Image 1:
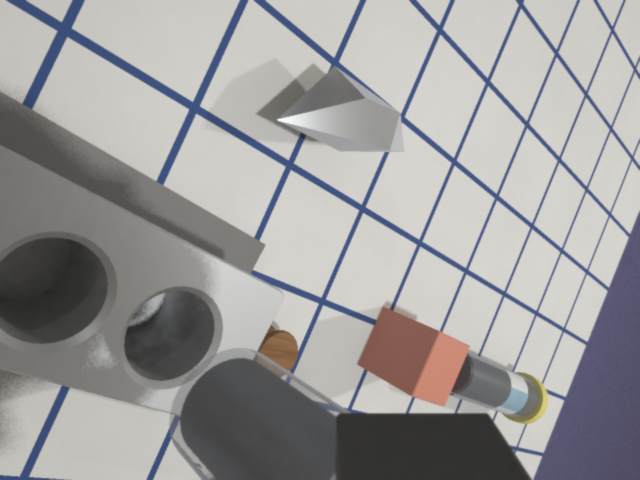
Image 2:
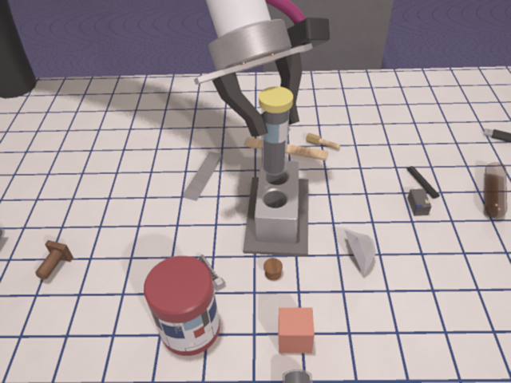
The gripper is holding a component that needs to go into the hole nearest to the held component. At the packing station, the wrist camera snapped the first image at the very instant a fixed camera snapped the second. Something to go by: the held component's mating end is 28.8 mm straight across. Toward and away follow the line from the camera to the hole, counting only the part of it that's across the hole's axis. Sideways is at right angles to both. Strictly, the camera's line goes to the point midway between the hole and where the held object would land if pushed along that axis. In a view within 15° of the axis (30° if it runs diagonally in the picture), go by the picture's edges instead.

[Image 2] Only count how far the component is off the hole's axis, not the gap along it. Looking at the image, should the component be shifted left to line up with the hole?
No
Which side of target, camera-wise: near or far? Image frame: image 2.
Far.
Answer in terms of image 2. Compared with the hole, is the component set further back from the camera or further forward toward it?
Further back
